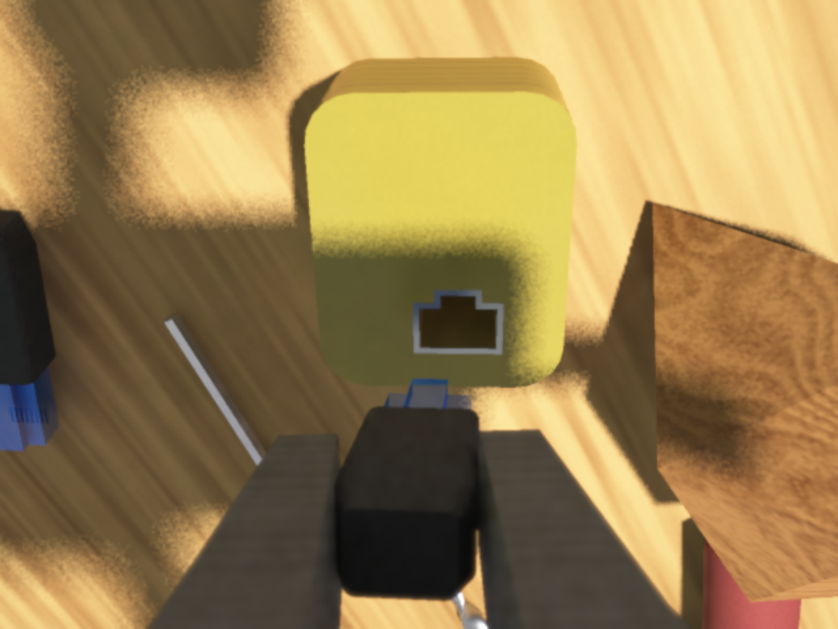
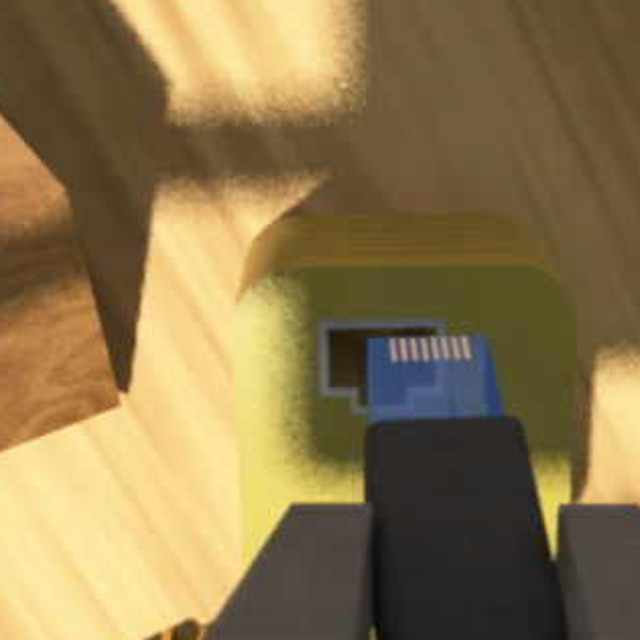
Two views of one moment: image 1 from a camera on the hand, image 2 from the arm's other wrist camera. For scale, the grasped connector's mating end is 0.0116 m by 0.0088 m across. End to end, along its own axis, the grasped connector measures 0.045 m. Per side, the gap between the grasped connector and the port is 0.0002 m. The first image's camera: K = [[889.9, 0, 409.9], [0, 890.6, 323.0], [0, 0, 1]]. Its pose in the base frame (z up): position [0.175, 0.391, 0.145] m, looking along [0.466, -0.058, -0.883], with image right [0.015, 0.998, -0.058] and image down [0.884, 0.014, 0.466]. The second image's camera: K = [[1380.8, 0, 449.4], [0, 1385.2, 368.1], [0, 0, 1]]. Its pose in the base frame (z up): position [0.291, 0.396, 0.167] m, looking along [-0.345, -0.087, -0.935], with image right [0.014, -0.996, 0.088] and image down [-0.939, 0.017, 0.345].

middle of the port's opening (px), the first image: (457, 328)
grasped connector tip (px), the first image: (430, 416)
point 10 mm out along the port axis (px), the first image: (457, 361)
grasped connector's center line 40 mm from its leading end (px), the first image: (404, 533)
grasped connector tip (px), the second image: (426, 362)
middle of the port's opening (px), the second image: (382, 357)
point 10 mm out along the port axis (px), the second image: (386, 390)
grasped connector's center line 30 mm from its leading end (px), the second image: (460, 585)
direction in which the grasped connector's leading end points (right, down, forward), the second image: [-0.10, -0.61, 0.79]
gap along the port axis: 16 mm
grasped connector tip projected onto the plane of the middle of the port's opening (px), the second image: (415, 311)
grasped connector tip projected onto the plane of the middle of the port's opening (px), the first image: (434, 358)

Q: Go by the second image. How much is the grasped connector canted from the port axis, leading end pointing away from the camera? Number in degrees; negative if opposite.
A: -17

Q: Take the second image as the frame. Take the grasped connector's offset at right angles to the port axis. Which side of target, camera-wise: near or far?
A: Near.

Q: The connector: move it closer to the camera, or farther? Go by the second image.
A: Farther

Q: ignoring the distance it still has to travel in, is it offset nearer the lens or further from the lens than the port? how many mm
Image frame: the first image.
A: further from the lens, 5 mm

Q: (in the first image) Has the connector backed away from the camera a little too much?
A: Yes
